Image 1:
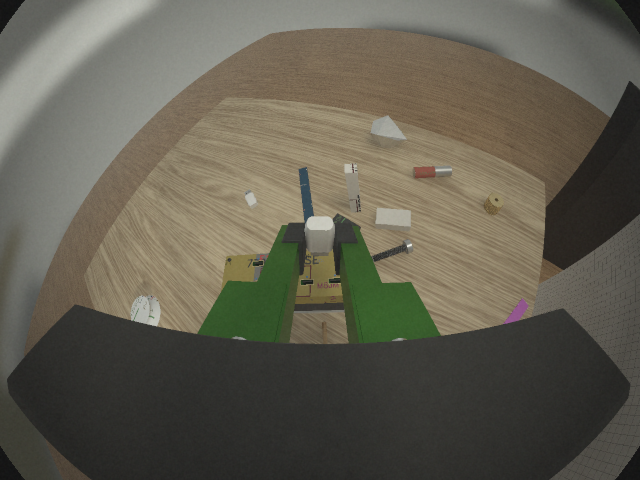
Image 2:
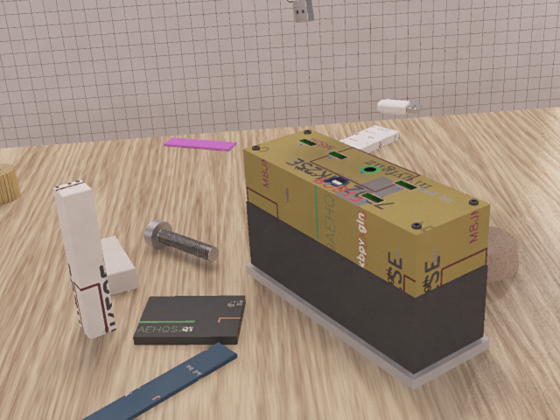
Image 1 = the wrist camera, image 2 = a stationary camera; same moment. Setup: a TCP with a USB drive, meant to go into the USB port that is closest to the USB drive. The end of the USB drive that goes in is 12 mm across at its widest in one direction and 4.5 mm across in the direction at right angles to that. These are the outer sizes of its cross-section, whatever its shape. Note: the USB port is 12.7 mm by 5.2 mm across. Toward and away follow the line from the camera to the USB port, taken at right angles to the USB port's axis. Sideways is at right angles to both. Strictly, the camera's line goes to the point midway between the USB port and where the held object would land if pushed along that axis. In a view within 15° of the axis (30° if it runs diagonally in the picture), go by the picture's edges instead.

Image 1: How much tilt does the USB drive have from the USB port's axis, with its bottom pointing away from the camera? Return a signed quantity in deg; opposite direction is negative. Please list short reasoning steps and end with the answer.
Bottom at [319, 252]
30 mm back along its center line: [319, 231]
If it were straight, that would be at [309, 231]
The difference has a component of 3.9 px closer to the camera
At about 1.53 px/mm, that's 3.9 / 1.53 = 2.5 mm
Its top leans asin(2.5 / 30) = 5° that way, so its bottom points farther from the camera
So: 5

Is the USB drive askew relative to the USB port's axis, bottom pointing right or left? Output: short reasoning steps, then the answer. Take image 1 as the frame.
Bottom at [319, 252]
30 mm back along its center line: [319, 231]
If it were straight, that would be at [309, 231]
The difference has a component of 9.5 px right
At about 1.78 px/mm, that's 9.5 / 1.78 = 5.3 mm
Its top leans asin(5.3 / 30) = 10° that way, so its bottom points left
So: Left

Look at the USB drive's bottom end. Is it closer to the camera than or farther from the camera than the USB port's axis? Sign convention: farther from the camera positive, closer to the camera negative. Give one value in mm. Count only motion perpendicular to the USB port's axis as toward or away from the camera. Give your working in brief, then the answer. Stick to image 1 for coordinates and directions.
Image 1: bottom at [319, 252], USB port at [335, 280]
Image 2: bottom at [305, 21], USB port at [307, 142]
Let g be the gap along the axis, d the offset away from image 1's camera, and s the offset to the right in image 1
s ≈ -1.3 mm
In image 1 it looks 21.4 mm out along the axis: 0.31 g + 0.95 d + 0.01 s = 21.4
In image 2 it looks 65.5 mm out along the axis: 0.93 g - 0.31 d + 0.18 s = 65.5
Solving: g = 70.5 mm, d = -0.5 mm
So: -0.5
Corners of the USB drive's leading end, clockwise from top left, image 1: [310, 249], [328, 249], [328, 255], [310, 255]
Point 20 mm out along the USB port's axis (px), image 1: [332, 274]
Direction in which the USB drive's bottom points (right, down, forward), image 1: [0.00, 0.44, 0.90]
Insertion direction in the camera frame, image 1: [0.19, 0.44, 0.88]
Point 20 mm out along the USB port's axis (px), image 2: [306, 109]
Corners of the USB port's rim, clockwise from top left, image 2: [297, 140], [304, 138], [318, 144], [310, 146]
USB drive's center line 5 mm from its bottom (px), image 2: [303, 12]
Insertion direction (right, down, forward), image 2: [0.06, 0.90, 0.44]
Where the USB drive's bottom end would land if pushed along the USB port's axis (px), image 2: [310, 142]
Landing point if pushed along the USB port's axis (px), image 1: [334, 281]
